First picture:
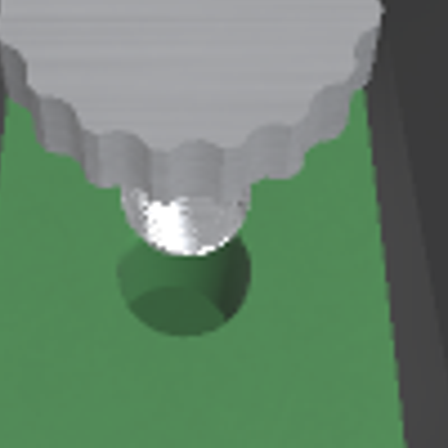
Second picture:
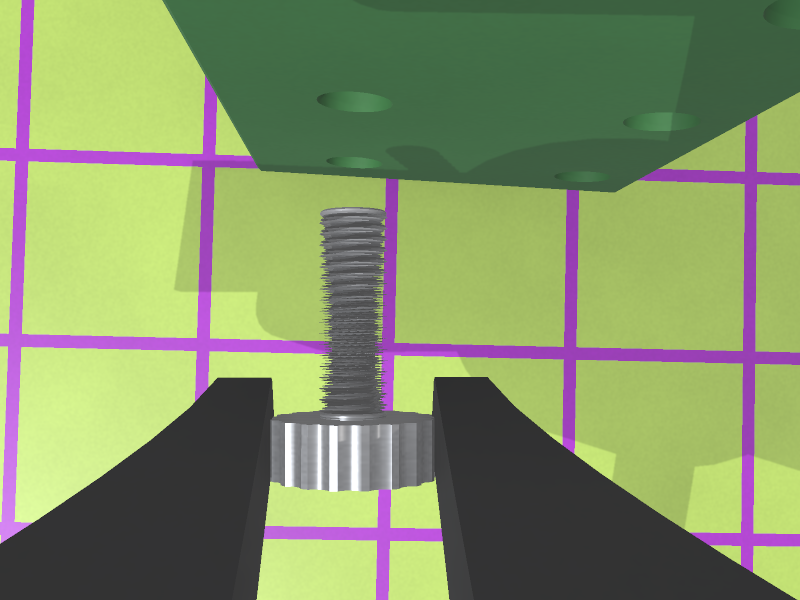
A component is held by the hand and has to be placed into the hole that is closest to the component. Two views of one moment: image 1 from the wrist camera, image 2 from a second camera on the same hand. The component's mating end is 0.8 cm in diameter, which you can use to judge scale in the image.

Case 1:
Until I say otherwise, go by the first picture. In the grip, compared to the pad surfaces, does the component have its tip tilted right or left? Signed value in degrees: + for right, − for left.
0
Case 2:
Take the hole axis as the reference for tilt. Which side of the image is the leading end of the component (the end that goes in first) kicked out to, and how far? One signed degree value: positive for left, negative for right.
-3°
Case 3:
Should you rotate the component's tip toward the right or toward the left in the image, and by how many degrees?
Toward the left, 3°
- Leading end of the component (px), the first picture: [186, 195]
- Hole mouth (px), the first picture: [184, 270]
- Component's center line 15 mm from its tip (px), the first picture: [186, 94]
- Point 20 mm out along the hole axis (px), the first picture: [203, 155]
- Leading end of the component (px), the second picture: [353, 211]
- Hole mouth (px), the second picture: [354, 102]
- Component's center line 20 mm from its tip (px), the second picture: [353, 384]
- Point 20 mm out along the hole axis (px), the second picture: [345, 274]
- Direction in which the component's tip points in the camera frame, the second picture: [0.00, -1.00, 0.03]
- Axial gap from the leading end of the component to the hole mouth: 13 mm
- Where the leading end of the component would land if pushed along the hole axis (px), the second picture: [359, 103]
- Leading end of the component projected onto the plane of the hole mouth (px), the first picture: [176, 264]
